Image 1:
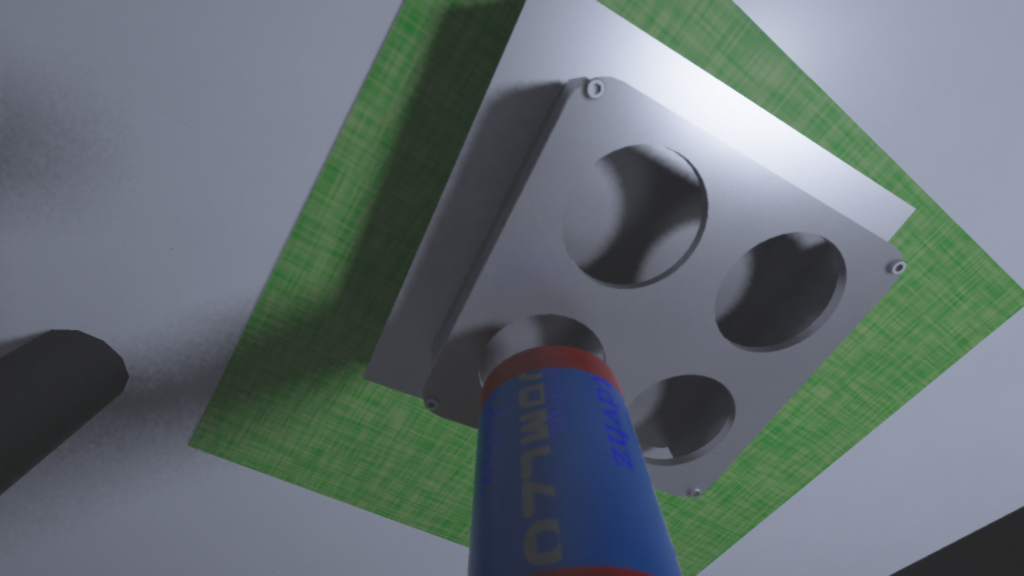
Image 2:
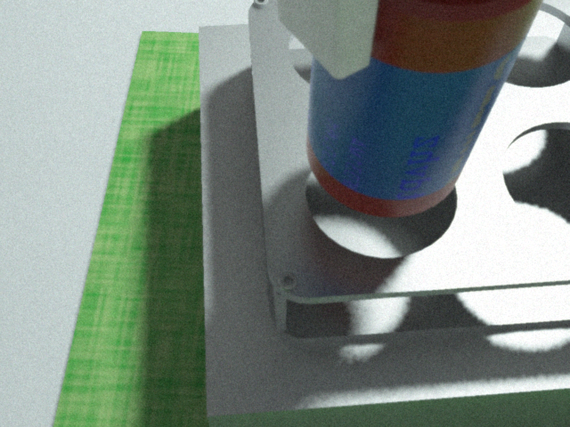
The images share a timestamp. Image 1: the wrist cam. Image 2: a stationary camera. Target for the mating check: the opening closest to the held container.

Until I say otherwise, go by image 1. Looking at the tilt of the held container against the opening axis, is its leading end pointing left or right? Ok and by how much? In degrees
4° right

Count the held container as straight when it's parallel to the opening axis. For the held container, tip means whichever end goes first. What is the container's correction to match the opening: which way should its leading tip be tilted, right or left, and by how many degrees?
Left, 4 degrees

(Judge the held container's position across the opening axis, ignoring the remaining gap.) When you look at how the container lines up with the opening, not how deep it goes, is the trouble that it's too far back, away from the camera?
No

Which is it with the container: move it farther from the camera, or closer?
Move it farther from the camera, 2.4 mm.

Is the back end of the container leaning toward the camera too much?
No

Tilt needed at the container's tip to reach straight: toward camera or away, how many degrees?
Away, 5°
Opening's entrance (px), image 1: [543, 370]
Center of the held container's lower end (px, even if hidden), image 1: [549, 397]
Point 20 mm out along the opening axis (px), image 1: [550, 405]
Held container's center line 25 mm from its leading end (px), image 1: [557, 459]
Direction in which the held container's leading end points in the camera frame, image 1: [-0.02, -0.50, 0.87]
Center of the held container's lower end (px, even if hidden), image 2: [384, 150]
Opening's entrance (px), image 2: [381, 191]
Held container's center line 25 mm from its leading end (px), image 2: [397, 100]
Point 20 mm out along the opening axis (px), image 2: [389, 152]
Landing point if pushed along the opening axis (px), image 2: [376, 186]
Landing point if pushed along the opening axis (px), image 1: [542, 365]
